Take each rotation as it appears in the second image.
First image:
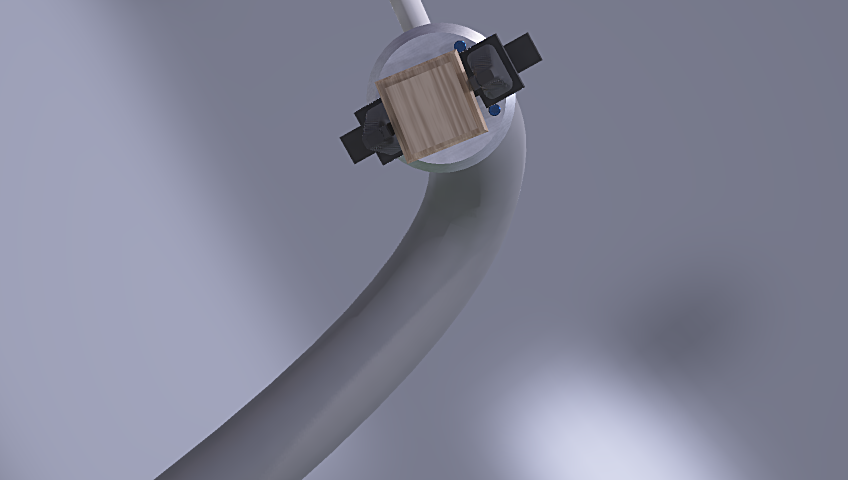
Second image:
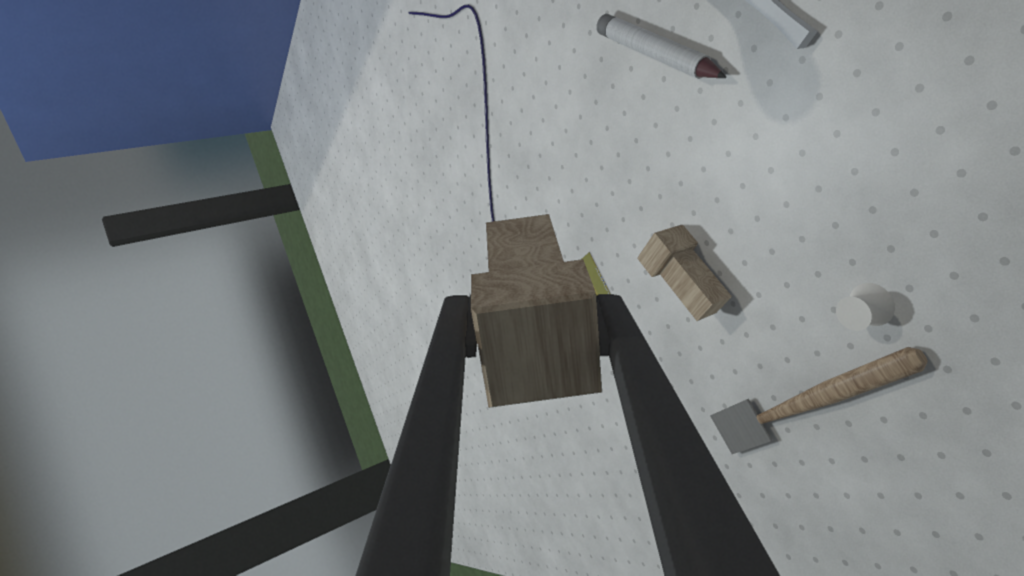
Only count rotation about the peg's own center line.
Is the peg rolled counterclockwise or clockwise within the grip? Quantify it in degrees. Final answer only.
counterclockwise, 7°
